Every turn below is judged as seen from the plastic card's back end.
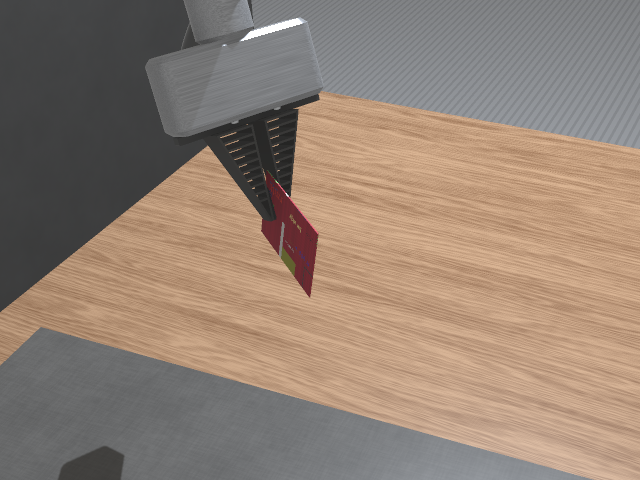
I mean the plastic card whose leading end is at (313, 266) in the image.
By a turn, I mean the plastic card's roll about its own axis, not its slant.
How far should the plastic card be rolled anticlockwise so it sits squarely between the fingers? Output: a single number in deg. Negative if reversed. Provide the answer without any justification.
-8
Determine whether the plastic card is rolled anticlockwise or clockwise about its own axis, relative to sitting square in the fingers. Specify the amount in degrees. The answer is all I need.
Anticlockwise, 8°
